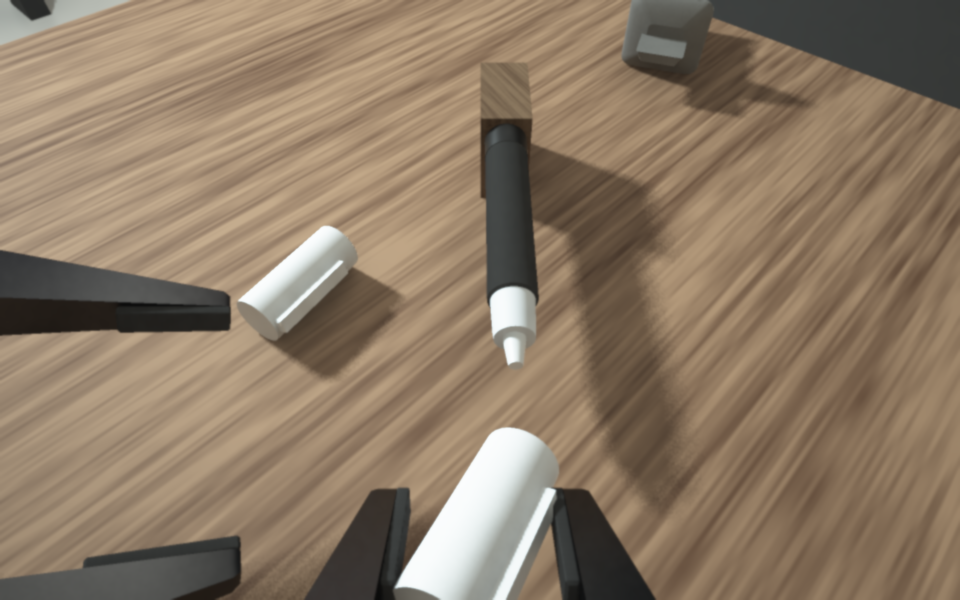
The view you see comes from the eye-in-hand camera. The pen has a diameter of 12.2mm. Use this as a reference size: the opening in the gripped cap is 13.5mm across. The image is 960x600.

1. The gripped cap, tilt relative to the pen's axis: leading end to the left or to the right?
right
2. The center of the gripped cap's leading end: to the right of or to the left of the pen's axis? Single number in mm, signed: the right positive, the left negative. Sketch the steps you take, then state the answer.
Leading end at (522, 457), pen at (515, 365)
Gap along the axis ≈ 29.3 mm
Pushed straight on, it lands at (516, 340)
Its miss has a component of 2.0 px to the right
Scale that way ≈ 4.15 px/mm
Offset = 2.0 / 4.15 = 0.5 mm
Answer: 0.5
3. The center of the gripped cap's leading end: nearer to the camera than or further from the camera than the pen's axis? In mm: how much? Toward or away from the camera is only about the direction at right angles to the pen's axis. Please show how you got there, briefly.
Leading end at (522, 457), pen at (515, 365)
Gap along the axis ≈ 29.3 mm
Pushed straight on, it lands at (516, 340)
Its miss has a component of 24.7 px nearer to the camera
Scale that way ≈ 2.36 px/mm
Offset = 24.7 / 2.36 = 10.5 mm
Answer: nearer, 10.5 mm
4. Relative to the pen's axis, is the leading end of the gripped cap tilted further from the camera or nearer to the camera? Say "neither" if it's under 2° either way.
further
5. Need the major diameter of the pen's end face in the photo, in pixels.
15 px
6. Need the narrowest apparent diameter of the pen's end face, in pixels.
8 px
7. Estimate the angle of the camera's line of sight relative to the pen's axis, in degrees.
57°
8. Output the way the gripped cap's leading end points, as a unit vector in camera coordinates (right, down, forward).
[0.43, -0.50, 0.75]
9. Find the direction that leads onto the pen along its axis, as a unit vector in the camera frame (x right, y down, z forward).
[0.00, -0.77, 0.64]
